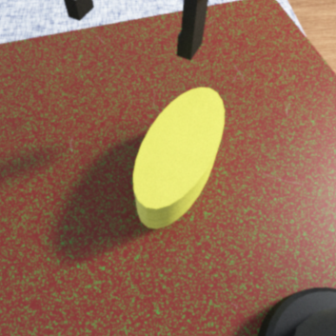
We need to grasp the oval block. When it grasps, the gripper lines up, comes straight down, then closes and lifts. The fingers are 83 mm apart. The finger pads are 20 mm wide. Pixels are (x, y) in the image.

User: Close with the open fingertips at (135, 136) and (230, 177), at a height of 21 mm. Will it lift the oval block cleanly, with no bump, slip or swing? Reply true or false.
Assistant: true
